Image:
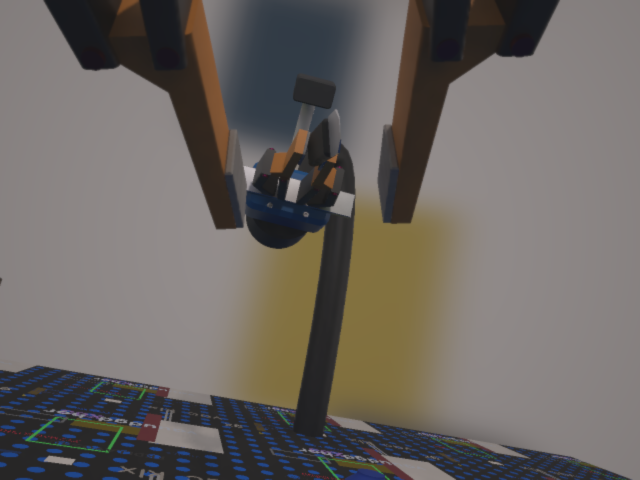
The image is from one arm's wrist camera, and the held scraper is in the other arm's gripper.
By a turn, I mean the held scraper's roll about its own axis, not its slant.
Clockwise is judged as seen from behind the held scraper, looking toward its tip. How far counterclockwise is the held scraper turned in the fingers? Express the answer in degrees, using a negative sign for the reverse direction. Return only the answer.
-18

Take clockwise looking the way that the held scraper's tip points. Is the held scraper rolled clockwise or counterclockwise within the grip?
Clockwise

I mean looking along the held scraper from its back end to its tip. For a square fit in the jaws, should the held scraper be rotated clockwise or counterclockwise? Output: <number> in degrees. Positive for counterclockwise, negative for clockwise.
18

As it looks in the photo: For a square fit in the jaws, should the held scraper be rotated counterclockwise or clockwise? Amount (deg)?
18° clockwise
